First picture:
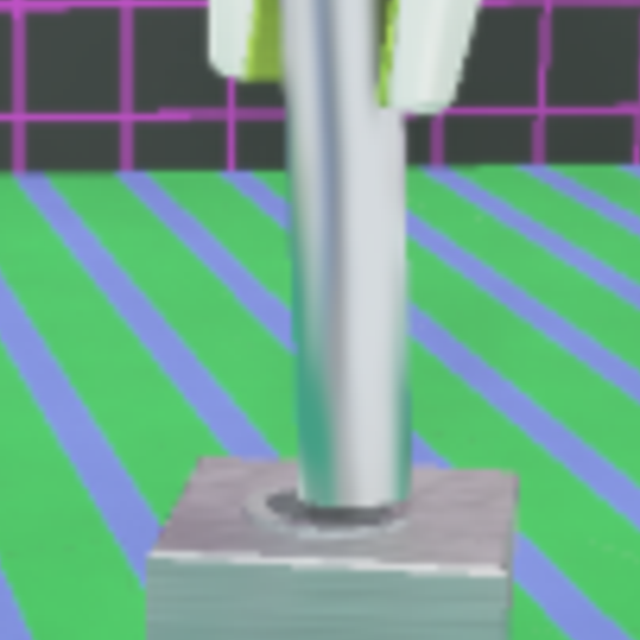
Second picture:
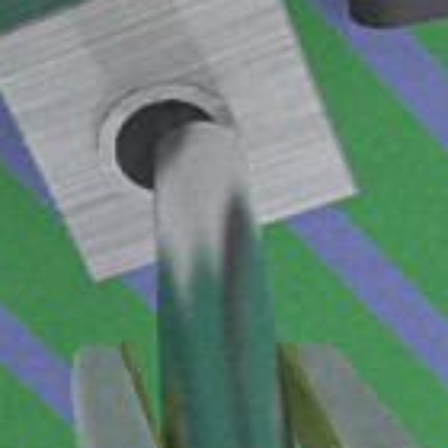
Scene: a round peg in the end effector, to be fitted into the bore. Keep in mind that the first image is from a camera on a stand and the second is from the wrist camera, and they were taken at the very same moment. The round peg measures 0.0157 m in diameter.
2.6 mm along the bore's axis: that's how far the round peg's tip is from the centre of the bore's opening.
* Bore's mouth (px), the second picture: (168,147)
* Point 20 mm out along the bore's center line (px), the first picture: (333,363)
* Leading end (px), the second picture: (201,164)
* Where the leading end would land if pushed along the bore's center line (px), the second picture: (199,156)
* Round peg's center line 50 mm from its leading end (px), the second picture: (217,348)
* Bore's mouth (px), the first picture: (328,504)
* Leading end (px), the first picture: (355,495)
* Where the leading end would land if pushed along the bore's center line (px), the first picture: (355,513)

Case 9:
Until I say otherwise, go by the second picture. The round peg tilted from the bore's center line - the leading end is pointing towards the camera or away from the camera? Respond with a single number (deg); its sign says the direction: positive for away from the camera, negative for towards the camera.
3

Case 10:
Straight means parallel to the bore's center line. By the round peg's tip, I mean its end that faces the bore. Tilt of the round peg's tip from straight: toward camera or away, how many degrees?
Away, 3°

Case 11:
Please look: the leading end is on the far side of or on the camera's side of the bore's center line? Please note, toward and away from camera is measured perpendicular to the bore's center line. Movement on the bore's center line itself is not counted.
Far side

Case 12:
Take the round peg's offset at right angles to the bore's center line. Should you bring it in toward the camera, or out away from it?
In toward the camera
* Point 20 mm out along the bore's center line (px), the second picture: (183,212)

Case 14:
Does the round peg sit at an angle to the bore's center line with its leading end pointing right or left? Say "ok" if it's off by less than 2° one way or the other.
Right

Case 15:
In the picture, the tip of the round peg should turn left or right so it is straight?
left
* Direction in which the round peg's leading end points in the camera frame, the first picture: [0.05, 0.94, 0.33]
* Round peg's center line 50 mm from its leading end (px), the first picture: (344,122)

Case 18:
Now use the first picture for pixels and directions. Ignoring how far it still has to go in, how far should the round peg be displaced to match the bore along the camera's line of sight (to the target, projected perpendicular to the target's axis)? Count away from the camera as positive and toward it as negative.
+3.9 mm

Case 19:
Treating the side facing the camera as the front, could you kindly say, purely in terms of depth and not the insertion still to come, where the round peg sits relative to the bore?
In front of it
